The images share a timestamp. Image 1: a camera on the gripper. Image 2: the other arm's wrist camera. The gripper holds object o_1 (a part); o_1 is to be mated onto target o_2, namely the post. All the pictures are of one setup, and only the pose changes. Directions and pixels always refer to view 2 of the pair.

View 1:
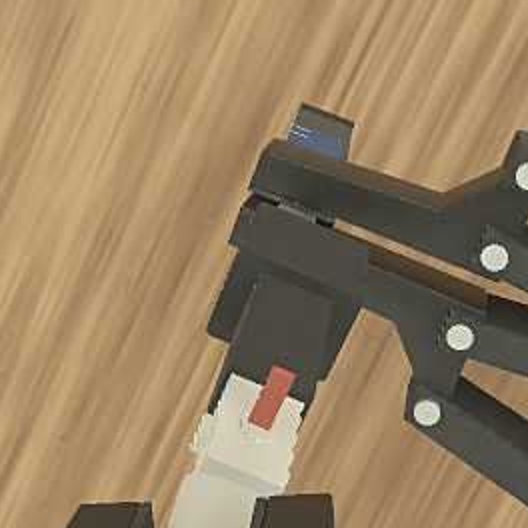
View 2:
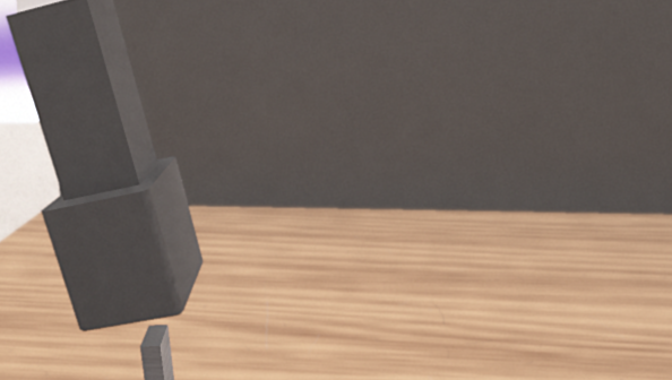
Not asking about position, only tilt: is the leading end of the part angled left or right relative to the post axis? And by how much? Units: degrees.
right, 9°
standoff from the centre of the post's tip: 7.8 mm

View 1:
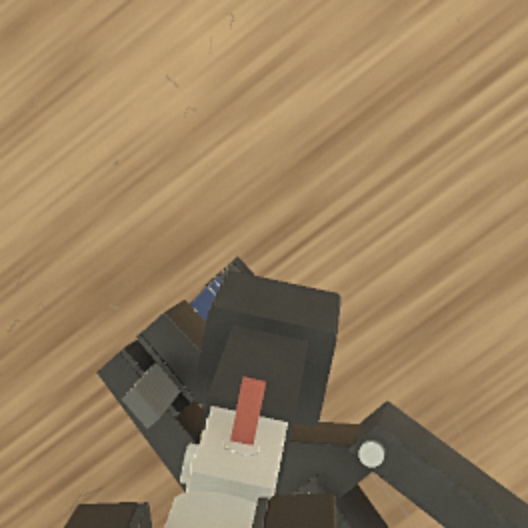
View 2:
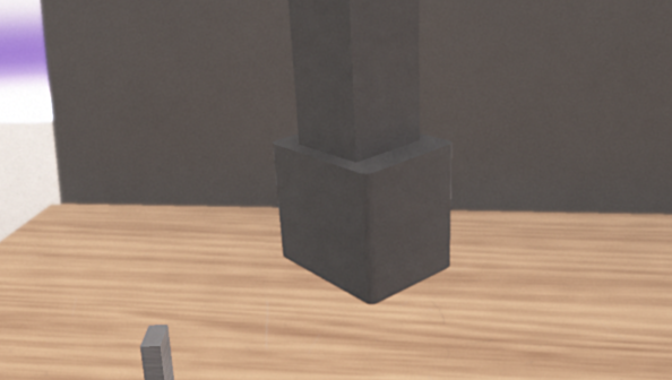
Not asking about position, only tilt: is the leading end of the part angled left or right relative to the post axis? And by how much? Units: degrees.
right, 2°
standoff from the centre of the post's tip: 11.6 mm

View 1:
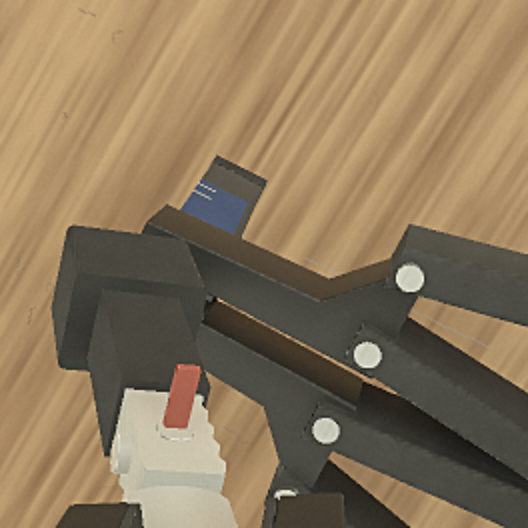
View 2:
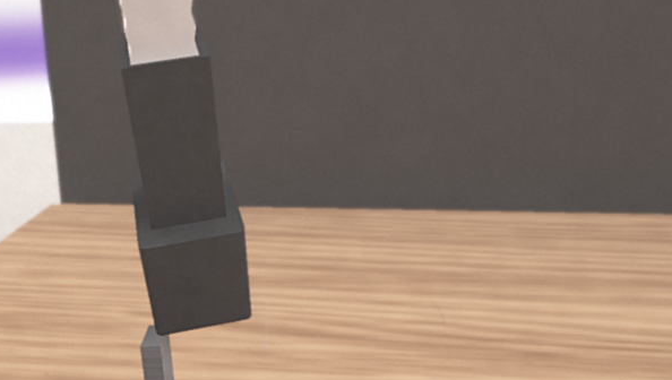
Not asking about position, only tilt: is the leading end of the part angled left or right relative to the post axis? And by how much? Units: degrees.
right, 3°
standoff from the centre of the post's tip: 4.0 mm
